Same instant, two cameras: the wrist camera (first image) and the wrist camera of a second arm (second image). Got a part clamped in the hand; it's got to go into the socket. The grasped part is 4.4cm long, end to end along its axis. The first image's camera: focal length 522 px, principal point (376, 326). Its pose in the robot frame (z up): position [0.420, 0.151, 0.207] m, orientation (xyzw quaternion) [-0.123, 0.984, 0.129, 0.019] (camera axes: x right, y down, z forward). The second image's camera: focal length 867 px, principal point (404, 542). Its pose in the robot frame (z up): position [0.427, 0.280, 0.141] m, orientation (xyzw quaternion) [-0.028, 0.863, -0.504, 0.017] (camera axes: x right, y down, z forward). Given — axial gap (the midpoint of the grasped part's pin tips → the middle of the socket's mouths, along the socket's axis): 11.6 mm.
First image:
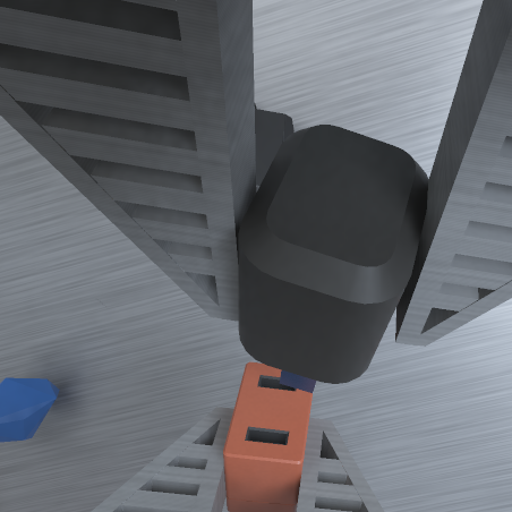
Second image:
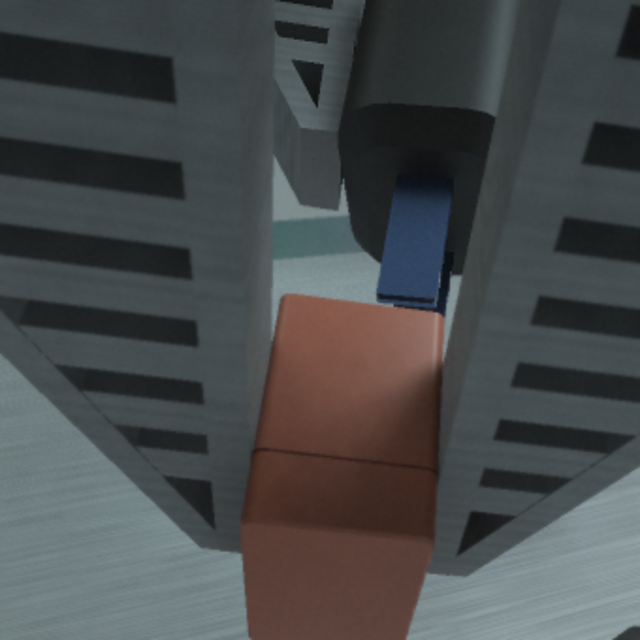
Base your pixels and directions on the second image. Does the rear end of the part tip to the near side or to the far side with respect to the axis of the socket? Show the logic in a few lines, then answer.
Tip at (408, 336)
30 mm back along its center line: (442, 125)
If it were straight, that would be at (420, 165)
The difference has a component of 45.8 px to the near side
At about 7.19 px/mm, that's 45.8 / 7.19 = 6.4 mm
Its rear end leans asin(6.4 / 30) = 12° that way, so its tip points to the far side
Answer: near side
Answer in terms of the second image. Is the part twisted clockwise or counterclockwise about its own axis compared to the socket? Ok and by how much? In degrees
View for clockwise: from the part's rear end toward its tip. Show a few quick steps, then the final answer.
Across its tip, its midline runs from (380, 334) to (436, 339)
Matched to the socket, that would run from (380, 331) to (436, 341)
So it's rolled about 9° clockwise
Answer: clockwise, 9 degrees
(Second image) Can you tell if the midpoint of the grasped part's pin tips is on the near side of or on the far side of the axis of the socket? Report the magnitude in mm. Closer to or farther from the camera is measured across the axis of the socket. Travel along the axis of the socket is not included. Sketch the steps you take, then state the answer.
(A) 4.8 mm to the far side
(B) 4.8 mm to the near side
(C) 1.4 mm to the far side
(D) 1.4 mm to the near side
The second image: tip at (408, 336), socket at (354, 383)
The first image: tip at (307, 356), socket at (272, 408)
Let g be the gap along the axis, d the offset away from the second image's camera, and s the offset to the right in the second image
s ≈ 5.2 mm
In the second image it looks 5.9 mm out along the axis: 0.76 g - 0.65 d + 0.03 s = 5.9
In the first image it looks 9.8 mm out along the axis: 0.57 g + 0.81 d - 0.13 s = 9.8
Solving: g = 11.6 mm, d = 4.8 mm
Answer: A
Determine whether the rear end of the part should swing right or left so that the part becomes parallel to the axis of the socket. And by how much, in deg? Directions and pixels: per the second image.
left, 4 degrees
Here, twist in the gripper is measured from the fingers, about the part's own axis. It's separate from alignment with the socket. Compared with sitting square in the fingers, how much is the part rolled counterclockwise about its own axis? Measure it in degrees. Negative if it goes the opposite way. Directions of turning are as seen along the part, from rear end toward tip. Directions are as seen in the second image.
-9
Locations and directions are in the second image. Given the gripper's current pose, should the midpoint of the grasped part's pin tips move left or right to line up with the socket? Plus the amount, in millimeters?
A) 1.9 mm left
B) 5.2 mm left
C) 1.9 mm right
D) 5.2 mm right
B
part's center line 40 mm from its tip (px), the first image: (342, 210)
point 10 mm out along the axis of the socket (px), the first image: (274, 377)
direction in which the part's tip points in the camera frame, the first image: [-0.22, 0.51, 0.83]
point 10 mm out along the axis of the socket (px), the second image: (362, 311)
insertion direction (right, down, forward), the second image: [-0.06, 0.86, -0.51]
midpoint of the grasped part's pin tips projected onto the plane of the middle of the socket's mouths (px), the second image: (402, 418)
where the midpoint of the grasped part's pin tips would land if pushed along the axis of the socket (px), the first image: (302, 393)
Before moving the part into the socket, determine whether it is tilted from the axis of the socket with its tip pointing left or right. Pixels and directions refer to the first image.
left
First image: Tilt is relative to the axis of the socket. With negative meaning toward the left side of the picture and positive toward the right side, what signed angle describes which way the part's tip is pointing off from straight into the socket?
-3°
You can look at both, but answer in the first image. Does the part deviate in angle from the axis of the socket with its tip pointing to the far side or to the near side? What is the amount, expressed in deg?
far side, 13 degrees
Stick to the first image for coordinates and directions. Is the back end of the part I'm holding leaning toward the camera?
Yes.
